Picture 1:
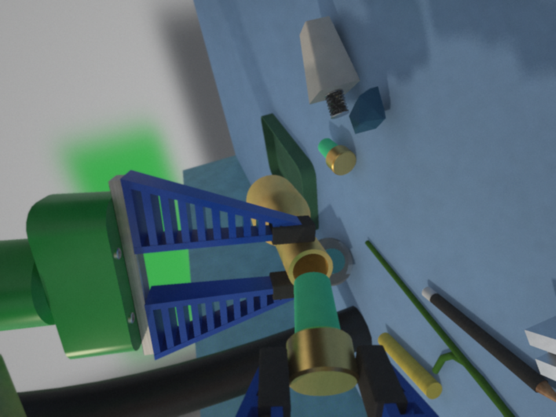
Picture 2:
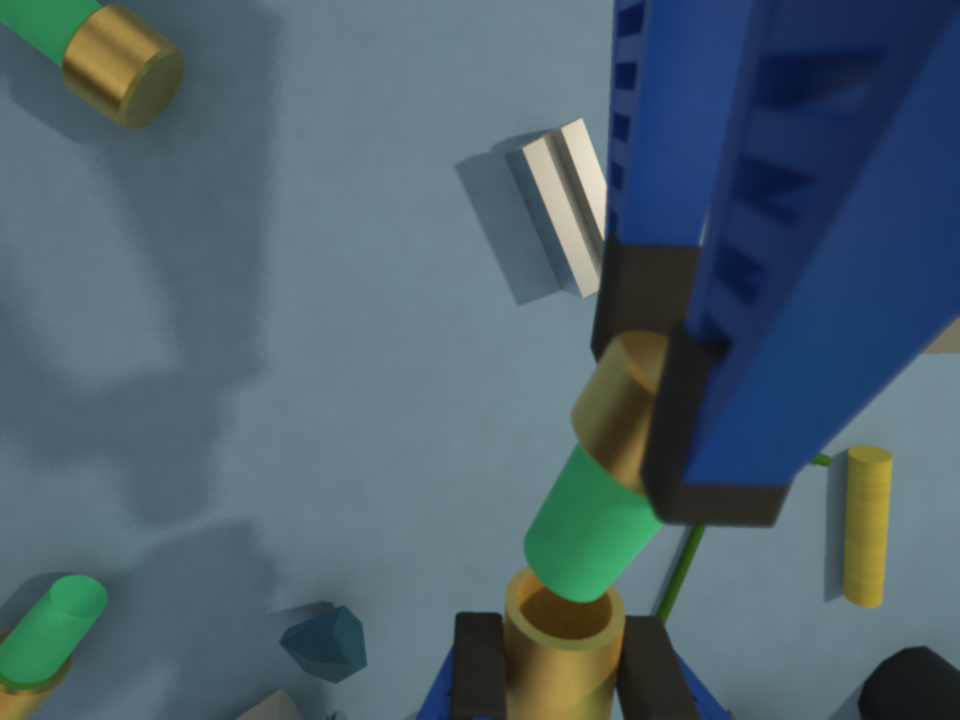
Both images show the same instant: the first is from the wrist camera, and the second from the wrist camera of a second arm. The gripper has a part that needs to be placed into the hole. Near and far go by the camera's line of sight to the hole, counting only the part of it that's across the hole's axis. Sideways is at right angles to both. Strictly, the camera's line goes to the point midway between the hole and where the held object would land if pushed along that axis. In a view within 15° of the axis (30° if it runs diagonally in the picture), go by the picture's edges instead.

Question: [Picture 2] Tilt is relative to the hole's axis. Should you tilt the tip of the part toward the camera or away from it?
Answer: toward

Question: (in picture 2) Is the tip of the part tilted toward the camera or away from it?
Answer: away

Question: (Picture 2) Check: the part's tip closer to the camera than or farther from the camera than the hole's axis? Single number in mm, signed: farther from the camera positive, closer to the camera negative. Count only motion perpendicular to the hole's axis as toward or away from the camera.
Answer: -4

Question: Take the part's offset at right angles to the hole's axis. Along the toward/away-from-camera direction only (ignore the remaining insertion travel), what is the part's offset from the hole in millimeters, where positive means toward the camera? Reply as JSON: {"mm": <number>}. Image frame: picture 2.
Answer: {"mm": 4}

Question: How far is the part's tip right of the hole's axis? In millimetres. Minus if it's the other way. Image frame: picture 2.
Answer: -1

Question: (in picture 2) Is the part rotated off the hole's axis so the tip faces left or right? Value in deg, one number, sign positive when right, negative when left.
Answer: -22

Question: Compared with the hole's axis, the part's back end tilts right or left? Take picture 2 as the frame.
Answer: right
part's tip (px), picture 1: (312, 283)
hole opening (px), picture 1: (310, 270)
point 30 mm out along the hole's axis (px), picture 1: (333, 310)
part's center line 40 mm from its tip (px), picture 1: (323, 379)
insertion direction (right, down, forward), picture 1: [-0.20, -0.35, 0.92]
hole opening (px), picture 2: (564, 601)
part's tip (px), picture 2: (565, 559)
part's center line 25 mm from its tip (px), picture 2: (636, 458)
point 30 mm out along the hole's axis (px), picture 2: (577, 463)
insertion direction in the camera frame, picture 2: [-0.02, 0.95, 0.33]
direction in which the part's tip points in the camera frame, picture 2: [-0.37, 0.81, 0.46]
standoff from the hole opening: 12 mm
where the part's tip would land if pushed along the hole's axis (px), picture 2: (560, 614)
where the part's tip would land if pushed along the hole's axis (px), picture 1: (304, 268)

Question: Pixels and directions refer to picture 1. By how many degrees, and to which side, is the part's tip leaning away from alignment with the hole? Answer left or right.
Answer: 18 degrees, right

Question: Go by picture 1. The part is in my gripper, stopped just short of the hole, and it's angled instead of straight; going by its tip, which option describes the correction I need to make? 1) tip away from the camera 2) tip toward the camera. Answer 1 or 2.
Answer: 1

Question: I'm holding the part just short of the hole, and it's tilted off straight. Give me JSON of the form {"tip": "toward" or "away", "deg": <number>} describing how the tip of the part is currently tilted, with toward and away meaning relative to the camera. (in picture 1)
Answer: {"tip": "toward", "deg": 14}

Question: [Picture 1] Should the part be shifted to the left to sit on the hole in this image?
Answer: No

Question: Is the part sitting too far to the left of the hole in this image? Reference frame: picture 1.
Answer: Yes
